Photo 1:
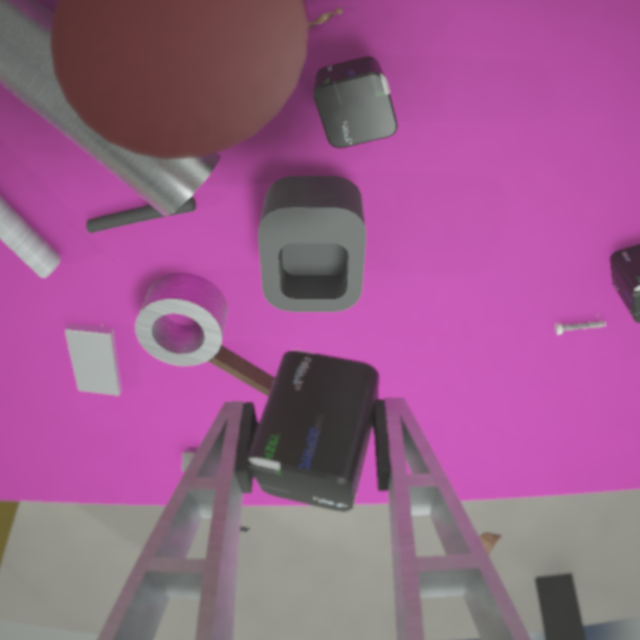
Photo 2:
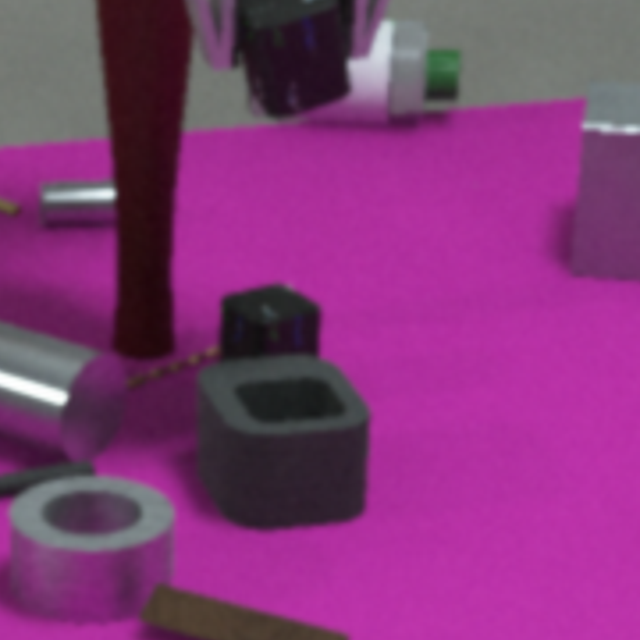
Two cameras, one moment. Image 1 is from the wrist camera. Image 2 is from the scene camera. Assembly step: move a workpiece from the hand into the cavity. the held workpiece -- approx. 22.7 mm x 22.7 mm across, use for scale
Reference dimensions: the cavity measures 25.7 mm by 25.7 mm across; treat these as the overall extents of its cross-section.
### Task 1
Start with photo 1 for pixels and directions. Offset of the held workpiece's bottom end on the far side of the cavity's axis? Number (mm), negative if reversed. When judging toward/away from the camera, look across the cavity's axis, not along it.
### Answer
-21.7
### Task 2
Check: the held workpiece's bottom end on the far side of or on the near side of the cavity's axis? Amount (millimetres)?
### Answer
Near side, 21.7 mm
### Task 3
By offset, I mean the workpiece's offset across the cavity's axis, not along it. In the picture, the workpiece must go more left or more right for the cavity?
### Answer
More left
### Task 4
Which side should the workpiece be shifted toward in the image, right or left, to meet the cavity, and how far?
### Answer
Left, 6.1 mm
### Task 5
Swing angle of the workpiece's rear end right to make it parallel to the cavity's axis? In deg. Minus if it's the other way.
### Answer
14
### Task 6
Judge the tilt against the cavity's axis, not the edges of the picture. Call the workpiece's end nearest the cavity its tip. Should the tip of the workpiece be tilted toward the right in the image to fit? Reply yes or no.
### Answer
no
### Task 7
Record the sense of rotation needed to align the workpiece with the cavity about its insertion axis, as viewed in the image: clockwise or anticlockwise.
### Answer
clockwise
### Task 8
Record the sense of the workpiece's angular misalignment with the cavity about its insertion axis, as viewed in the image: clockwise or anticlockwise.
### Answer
anticlockwise
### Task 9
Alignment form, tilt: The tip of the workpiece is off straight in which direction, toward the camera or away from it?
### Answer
The tip is off straight by 13° toward the camera.
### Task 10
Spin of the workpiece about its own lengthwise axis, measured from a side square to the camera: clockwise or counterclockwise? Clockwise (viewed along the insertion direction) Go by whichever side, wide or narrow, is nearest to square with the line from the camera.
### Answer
Counterclockwise
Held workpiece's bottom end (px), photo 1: (332, 379)
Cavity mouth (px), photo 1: (313, 272)
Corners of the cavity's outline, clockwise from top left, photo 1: (277, 243), (349, 243), (346, 299), (280, 299)
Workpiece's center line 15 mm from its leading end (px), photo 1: (316, 435)
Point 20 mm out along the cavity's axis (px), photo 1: (312, 305)
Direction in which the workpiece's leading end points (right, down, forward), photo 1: [0.24, -0.87, 0.43]
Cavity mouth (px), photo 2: (289, 399)
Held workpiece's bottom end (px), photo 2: (299, 88)
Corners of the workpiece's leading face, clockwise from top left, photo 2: (246, 81), (323, 55), (352, 96), (274, 123)
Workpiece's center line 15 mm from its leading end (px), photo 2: (290, 38)
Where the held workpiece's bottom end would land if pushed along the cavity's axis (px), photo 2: (289, 364)
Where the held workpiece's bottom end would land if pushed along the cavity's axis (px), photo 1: (331, 222)
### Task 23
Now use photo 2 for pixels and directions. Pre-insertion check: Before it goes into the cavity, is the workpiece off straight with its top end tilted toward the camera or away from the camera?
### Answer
Its top end is tilted 17° toward the camera.
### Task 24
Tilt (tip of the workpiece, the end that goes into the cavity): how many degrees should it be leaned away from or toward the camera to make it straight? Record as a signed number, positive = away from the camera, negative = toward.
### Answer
-17°
